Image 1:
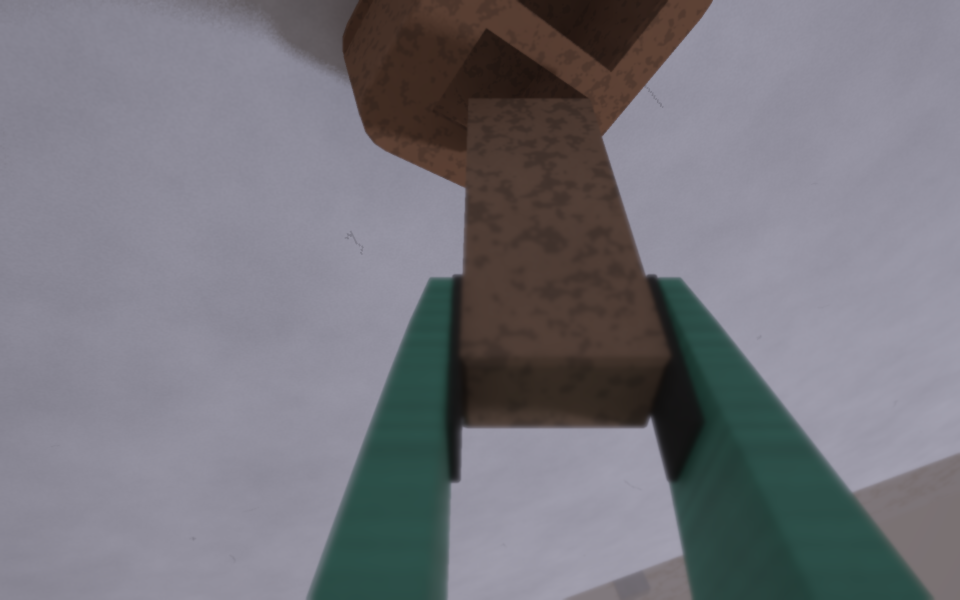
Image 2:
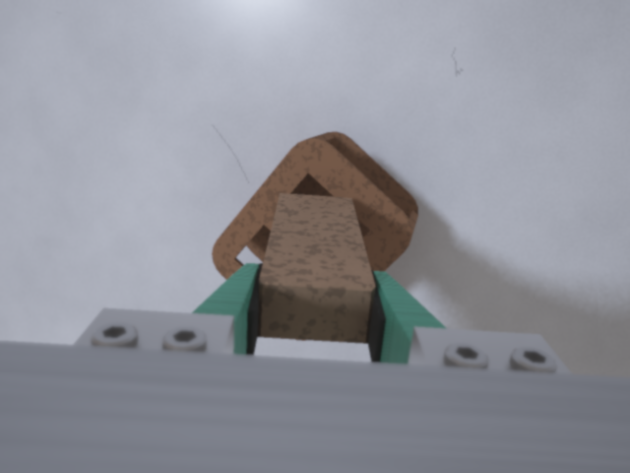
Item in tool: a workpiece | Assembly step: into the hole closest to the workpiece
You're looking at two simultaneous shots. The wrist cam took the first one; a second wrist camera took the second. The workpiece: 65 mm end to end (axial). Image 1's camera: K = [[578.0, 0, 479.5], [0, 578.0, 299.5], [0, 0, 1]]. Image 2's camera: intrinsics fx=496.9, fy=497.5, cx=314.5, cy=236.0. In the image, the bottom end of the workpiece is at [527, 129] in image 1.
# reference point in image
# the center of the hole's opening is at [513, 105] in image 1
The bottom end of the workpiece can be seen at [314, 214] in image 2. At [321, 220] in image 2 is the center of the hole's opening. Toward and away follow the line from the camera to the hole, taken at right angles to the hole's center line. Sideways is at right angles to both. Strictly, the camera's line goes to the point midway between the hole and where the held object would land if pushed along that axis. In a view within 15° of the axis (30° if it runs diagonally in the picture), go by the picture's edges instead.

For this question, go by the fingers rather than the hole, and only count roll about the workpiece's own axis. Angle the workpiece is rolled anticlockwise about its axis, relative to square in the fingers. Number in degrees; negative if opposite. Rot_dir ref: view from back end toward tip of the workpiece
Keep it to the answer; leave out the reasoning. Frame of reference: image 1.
0
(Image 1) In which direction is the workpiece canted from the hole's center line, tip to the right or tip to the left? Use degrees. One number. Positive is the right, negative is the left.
12
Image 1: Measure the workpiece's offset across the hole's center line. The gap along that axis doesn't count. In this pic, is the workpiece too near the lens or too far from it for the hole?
Too far
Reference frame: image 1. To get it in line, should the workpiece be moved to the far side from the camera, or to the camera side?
To the camera side, 3.3 mm.
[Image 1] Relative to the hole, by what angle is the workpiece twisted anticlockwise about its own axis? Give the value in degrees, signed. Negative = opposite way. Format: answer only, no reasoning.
36
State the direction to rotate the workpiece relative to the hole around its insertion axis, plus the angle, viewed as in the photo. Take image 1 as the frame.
clockwise, 36°
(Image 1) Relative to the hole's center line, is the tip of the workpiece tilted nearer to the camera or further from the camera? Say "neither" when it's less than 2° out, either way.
further
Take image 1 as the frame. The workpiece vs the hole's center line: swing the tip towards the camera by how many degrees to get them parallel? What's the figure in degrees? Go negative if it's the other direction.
11
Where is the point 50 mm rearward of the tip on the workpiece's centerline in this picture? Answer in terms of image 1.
[548, 306]
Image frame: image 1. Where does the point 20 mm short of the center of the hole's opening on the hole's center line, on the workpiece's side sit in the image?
[548, 159]
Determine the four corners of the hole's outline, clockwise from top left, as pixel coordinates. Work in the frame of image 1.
[486, 27], [590, 99], [535, 167], [431, 111]
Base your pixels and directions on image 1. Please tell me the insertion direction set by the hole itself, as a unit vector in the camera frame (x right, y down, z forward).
[-0.27, -0.70, 0.66]
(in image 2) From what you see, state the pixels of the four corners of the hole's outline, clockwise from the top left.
[308, 172], [370, 230], [334, 266], [274, 211]
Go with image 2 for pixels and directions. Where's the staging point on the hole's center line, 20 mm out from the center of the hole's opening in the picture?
[304, 236]
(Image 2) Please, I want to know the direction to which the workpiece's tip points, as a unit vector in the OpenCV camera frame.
[0.00, -0.34, 0.94]
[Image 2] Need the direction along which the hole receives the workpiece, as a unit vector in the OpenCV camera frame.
[0.26, -0.27, 0.93]
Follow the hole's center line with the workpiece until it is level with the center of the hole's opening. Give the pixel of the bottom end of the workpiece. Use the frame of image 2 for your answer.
[318, 211]
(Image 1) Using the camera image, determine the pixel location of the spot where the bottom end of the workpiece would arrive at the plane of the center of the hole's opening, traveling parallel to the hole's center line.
[519, 117]
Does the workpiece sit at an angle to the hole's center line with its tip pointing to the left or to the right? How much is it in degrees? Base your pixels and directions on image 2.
left, 15°
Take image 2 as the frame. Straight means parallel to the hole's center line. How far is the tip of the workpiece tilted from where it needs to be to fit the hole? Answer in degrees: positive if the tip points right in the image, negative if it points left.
-15°
